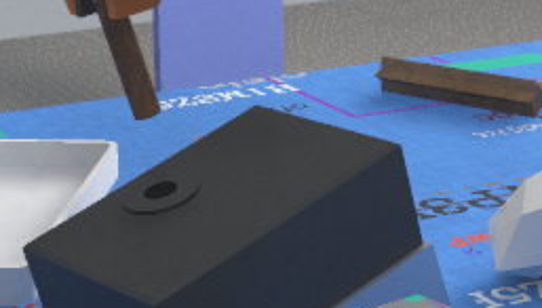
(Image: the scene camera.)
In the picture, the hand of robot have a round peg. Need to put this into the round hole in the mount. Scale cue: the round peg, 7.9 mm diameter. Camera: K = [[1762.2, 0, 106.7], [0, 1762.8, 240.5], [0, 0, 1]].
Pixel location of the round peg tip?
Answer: (147, 113)
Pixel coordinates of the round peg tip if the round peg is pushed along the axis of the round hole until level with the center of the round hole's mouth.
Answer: (171, 192)
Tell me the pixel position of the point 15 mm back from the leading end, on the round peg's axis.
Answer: (130, 64)
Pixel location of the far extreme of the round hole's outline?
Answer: (158, 182)
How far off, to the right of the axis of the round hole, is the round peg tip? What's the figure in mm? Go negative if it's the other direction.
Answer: 3
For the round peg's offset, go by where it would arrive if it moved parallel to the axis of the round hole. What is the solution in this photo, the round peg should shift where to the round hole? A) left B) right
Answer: A
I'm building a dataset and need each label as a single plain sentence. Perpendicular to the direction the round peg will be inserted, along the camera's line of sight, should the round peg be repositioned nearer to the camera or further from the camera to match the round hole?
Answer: It should be repositioned further from the camera.
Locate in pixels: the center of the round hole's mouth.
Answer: (160, 190)
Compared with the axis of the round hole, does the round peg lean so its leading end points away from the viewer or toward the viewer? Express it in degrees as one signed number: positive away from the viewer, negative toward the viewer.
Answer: -3
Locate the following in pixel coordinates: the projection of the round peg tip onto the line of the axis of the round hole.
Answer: (136, 111)
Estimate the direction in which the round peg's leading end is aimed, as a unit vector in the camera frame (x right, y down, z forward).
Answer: [0.32, 0.86, 0.41]
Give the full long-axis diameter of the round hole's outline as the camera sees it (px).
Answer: 35
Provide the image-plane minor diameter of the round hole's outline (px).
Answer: 15
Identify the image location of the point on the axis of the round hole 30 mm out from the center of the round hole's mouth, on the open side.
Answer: (132, 96)
